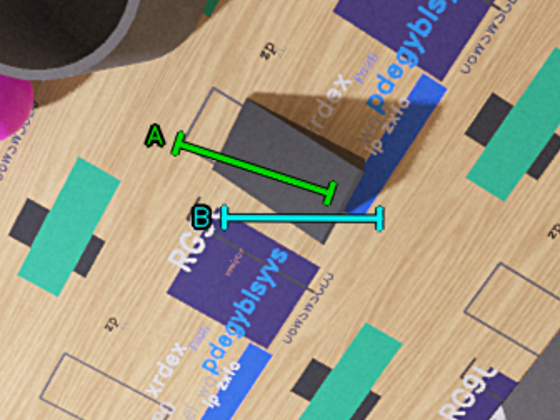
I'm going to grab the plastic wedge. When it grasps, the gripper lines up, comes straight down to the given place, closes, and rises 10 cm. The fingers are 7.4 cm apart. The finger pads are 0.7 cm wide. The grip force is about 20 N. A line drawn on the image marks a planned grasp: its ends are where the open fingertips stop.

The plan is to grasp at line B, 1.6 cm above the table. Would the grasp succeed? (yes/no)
no
